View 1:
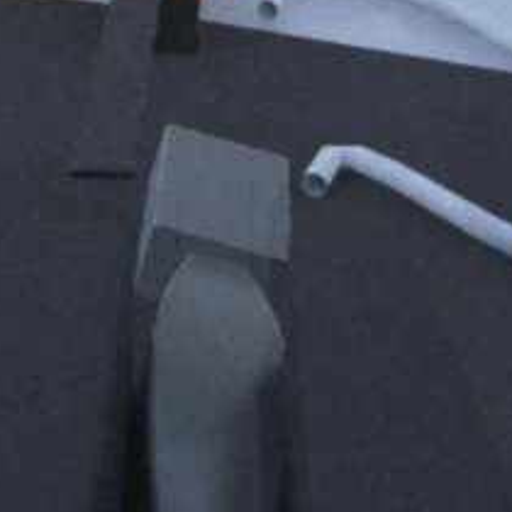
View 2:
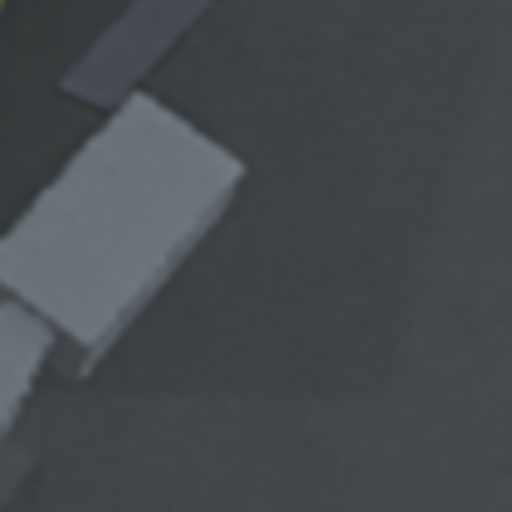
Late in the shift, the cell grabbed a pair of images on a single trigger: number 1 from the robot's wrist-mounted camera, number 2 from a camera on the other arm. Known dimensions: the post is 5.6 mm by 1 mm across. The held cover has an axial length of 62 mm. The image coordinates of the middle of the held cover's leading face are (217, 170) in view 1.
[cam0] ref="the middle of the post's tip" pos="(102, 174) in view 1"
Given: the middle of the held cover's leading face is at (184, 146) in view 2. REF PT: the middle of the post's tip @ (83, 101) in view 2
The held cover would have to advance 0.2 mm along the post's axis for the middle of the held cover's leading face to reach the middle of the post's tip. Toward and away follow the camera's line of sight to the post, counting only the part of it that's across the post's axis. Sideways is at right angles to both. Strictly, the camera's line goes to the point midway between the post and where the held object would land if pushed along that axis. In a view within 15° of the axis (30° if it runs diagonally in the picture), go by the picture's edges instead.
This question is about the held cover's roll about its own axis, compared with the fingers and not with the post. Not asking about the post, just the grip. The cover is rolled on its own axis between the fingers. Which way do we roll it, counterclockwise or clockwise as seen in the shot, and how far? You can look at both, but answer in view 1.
Counterclockwise, 15.2°
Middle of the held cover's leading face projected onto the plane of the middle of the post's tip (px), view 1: (217, 169)

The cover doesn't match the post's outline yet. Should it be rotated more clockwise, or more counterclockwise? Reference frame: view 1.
It should be rotated more counterclockwise.

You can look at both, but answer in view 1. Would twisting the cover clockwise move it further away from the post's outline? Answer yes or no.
Yes

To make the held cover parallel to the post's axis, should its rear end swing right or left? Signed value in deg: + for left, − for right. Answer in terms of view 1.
-0.4
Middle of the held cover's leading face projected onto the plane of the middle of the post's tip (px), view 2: (185, 145)

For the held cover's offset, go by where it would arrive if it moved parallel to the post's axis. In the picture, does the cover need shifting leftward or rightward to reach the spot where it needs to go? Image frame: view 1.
It needs shifting leftward.

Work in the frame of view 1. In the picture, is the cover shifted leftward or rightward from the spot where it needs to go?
It's shifted rightward.
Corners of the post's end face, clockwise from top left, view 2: (55, 83), (112, 111), (112, 119), (55, 91)
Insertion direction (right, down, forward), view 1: [0.02, -0.41, 0.91]
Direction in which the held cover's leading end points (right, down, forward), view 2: [0.56, -0.59, 0.58]

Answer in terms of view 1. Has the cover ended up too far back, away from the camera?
No

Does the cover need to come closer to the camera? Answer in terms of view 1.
No.
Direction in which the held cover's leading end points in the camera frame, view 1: [0.03, -0.42, 0.91]
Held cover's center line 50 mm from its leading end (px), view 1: (203, 494)
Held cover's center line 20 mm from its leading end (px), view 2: (37, 315)
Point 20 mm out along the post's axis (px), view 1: (83, 272)

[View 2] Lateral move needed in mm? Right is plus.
-8.3 mm

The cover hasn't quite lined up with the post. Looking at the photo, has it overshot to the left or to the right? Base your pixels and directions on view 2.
It has overshot to the right.

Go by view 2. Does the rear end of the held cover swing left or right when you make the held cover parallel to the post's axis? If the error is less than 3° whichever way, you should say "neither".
neither
